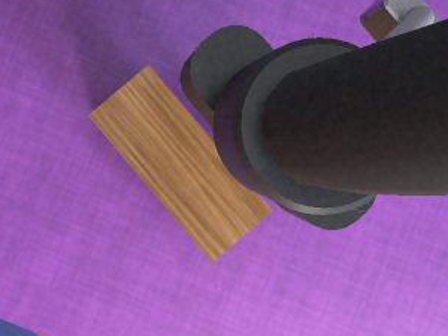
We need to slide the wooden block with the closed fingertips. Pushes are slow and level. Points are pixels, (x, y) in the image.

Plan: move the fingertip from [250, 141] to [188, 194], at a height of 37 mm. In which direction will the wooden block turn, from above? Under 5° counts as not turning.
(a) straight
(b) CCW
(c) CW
c
